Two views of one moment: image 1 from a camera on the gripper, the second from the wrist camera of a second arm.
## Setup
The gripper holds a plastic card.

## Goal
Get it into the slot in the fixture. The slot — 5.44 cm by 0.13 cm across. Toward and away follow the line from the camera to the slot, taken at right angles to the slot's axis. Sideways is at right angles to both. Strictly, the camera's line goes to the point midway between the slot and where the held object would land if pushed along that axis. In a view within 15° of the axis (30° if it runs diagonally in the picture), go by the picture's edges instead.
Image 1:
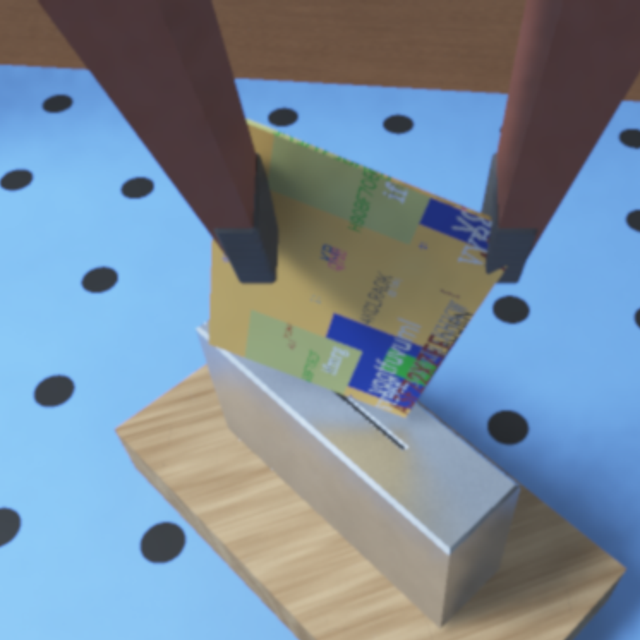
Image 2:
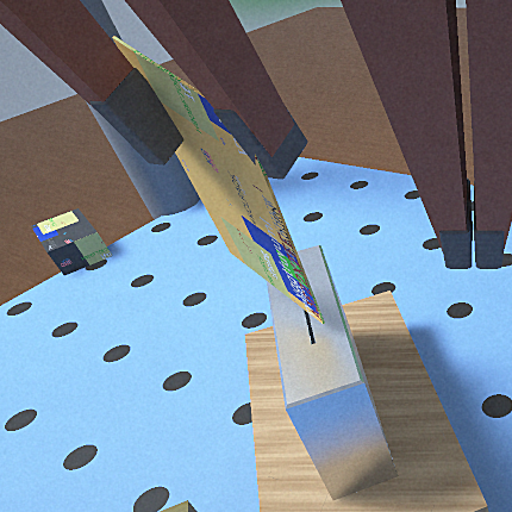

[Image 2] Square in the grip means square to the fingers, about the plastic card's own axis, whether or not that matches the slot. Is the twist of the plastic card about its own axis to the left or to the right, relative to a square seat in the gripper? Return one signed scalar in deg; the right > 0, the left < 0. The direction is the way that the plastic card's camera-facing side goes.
-17

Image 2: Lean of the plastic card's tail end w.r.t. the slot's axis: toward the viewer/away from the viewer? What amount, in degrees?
Toward, 18 degrees

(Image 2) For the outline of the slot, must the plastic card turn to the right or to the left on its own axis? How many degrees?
Left, 29 degrees

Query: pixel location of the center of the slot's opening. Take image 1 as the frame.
(333, 388)

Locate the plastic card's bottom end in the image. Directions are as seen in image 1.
(308, 380)

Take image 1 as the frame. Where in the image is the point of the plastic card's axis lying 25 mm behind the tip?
(322, 337)

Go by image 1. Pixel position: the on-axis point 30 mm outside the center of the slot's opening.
(325, 316)

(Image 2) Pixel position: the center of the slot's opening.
(304, 303)

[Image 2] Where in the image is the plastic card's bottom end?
(275, 286)

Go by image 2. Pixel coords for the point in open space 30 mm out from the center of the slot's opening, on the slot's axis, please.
(277, 238)

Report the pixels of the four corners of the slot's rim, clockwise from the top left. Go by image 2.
(295, 271), (298, 270), (314, 341), (311, 342)

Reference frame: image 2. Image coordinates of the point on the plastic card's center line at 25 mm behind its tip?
(254, 242)

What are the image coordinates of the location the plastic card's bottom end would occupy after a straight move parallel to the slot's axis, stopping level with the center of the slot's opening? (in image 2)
(285, 308)

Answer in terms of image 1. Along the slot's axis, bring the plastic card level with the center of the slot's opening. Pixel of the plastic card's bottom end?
(312, 403)

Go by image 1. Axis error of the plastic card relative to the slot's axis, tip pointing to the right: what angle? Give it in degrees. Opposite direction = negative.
-11

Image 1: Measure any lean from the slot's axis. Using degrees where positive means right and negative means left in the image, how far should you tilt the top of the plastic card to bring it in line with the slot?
-11°
